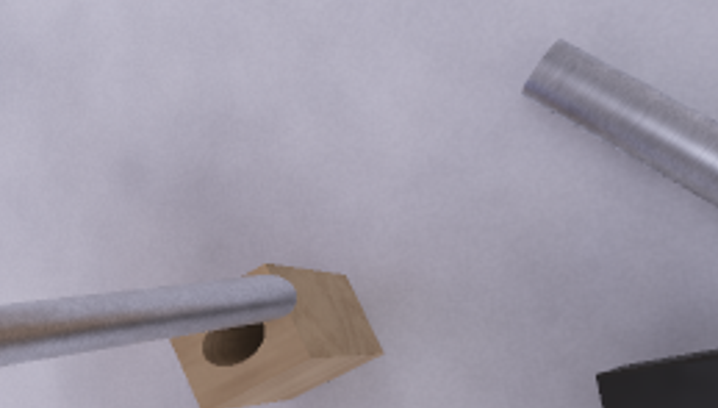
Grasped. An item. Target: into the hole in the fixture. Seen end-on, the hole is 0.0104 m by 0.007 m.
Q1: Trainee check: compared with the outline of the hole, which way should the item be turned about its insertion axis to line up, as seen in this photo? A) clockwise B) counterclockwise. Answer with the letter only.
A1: B
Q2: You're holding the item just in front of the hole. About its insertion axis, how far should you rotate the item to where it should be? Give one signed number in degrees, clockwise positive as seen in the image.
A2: -25°
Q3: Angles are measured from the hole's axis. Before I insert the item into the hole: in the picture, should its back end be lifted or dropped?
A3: Lifted
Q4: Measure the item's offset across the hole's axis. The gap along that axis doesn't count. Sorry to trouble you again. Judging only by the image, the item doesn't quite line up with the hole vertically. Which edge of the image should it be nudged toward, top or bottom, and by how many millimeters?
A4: Bottom, 5.8 mm
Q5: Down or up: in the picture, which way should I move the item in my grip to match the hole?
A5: down
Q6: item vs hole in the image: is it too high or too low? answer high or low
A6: high
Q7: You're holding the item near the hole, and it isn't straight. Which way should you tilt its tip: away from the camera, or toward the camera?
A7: away
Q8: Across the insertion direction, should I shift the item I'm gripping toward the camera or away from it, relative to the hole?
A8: I should shift it away from the camera.
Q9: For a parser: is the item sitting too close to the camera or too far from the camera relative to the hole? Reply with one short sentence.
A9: It is too close to the camera.
